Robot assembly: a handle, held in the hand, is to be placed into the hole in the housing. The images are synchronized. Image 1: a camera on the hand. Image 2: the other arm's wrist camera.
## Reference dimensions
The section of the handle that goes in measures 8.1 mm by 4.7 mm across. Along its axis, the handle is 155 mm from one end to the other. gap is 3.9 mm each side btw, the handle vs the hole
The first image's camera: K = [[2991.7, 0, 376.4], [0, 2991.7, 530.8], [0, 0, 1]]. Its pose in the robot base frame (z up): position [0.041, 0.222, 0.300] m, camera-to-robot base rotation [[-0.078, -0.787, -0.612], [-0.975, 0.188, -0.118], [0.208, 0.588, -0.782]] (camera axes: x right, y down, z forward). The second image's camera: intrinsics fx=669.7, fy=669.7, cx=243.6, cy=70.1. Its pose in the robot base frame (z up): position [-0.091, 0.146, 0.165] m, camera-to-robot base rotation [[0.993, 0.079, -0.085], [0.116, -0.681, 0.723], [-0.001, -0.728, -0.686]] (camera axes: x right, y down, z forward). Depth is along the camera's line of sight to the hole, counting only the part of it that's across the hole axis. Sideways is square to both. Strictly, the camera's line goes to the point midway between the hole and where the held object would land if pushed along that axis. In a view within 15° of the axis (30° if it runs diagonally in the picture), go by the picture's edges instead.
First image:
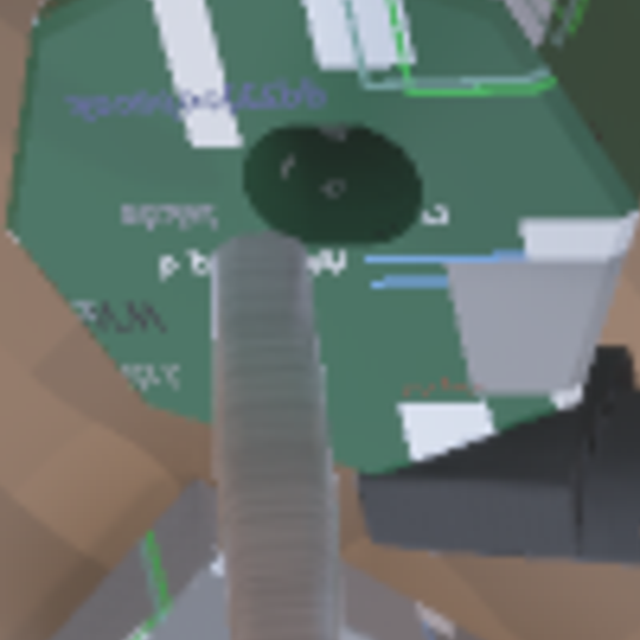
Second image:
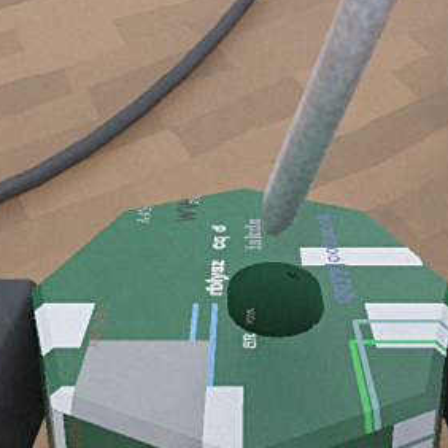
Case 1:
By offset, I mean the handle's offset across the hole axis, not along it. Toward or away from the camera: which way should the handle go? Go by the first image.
Toward the camera
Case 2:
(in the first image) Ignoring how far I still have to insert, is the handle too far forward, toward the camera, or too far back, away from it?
It's too far back.
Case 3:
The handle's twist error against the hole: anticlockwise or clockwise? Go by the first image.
The twist error is clockwise.
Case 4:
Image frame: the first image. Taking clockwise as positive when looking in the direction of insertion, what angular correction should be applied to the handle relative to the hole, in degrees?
-7°
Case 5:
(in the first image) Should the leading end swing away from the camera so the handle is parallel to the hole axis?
no
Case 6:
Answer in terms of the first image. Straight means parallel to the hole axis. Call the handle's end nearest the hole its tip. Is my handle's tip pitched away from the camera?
Yes.
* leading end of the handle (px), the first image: [259, 248]
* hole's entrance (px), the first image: [332, 186]
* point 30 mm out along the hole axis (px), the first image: [238, 403]
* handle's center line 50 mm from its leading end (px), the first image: [275, 479]
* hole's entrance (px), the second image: [274, 296]
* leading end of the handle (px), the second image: [272, 221]
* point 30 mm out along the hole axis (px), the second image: [278, 80]
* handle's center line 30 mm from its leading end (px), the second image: [349, 44]
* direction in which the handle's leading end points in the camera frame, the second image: [-0.25, 0.77, 0.59]
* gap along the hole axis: 8.7 mm
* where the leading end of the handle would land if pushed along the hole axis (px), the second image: [272, 277]
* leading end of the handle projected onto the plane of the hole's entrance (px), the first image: [285, 189]
